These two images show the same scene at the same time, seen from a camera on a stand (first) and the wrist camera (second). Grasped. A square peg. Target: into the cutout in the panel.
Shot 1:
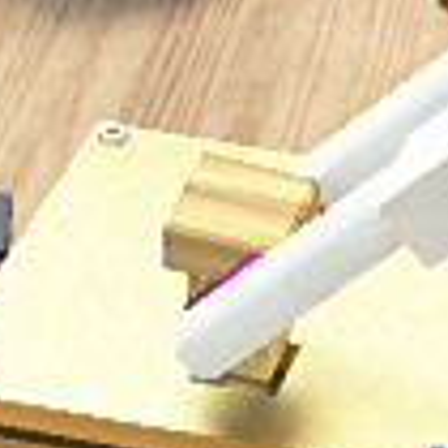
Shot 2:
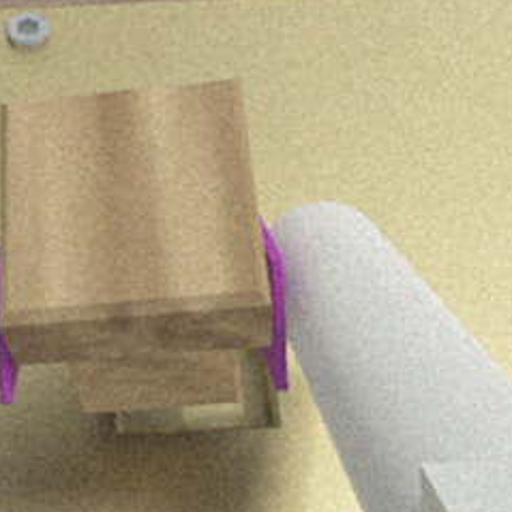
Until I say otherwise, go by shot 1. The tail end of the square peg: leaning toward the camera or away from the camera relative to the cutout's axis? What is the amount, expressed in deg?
7.2 degrees toward
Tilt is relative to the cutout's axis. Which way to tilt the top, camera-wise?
Away from the camera.
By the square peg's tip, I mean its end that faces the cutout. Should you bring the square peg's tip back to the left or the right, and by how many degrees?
The right, 2.8°
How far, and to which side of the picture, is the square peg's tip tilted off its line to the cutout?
2.8° to the left
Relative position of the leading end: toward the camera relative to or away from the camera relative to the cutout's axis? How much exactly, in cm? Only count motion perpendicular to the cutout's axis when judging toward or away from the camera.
0.44 cm toward
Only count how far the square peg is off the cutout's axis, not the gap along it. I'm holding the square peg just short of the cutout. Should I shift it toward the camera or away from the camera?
I should shift it away from the camera.
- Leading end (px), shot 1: [240, 347]
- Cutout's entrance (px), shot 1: [244, 362]
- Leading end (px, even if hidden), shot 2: [156, 338]
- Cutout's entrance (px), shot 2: [191, 355]
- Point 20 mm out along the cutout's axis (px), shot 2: [197, 269]
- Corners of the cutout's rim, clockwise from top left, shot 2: [115, 294], [256, 289], [274, 422], [122, 427]
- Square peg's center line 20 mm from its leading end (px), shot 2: [139, 263]
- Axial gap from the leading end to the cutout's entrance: 0.64 cm
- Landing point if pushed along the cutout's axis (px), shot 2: [156, 364]
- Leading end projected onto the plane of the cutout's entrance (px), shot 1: [242, 375]
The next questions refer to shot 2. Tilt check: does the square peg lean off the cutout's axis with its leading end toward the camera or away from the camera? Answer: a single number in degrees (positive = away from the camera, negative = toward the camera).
5.8
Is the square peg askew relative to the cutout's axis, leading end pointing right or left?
Right
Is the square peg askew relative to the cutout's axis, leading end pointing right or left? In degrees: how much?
5.1 degrees right
